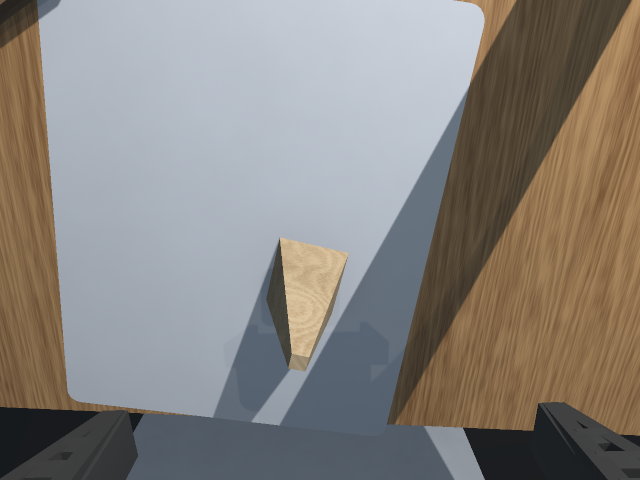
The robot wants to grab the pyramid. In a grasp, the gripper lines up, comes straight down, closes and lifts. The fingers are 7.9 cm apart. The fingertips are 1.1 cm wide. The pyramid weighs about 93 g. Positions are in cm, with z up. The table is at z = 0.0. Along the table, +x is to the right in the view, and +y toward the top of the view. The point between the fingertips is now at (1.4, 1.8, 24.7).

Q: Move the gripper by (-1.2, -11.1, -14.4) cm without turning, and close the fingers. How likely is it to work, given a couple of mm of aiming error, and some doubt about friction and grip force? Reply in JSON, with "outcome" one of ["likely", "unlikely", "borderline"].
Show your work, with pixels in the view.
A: Open fingertips: (242, 394) and (370, 391)
Their height above the table: 10.3 cm
Way in: clear.
Between the pads: nothing. They close 1.7 cm to the side of it.
Answer: {"outcome": "unlikely"}

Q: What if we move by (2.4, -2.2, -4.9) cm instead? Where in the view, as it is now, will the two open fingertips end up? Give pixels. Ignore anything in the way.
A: (283, 371) and (523, 366)

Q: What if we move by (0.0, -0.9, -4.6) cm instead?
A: (202, 341) and (456, 335)

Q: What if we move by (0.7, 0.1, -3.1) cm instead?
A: (209, 340) and (503, 334)

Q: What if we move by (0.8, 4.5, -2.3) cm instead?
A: (186, 186) and (555, 176)
